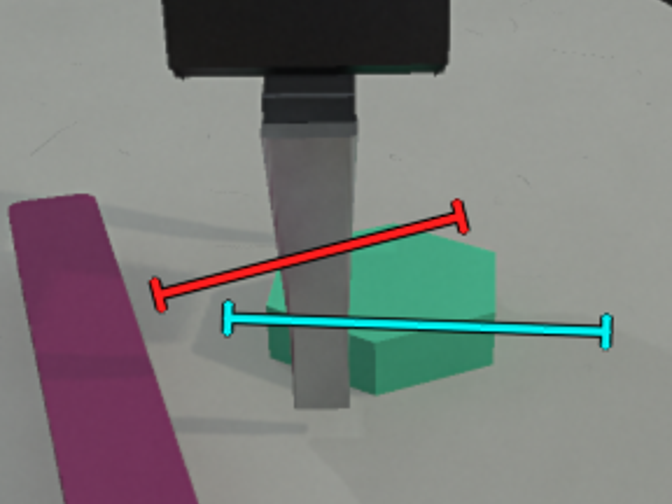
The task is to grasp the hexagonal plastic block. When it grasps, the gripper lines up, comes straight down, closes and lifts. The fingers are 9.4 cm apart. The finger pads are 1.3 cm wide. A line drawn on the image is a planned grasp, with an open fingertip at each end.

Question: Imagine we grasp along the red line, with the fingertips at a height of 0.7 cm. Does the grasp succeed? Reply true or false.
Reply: false
